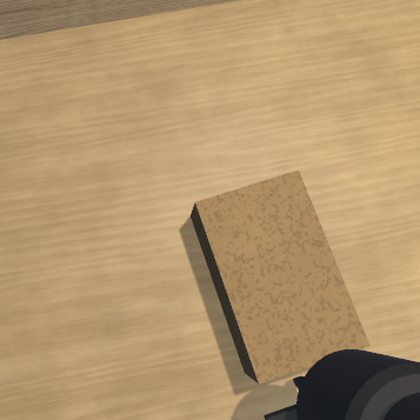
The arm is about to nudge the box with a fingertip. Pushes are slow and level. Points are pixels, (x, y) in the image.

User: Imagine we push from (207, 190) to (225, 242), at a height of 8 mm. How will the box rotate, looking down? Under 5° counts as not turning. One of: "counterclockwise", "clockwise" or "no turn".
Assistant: counterclockwise
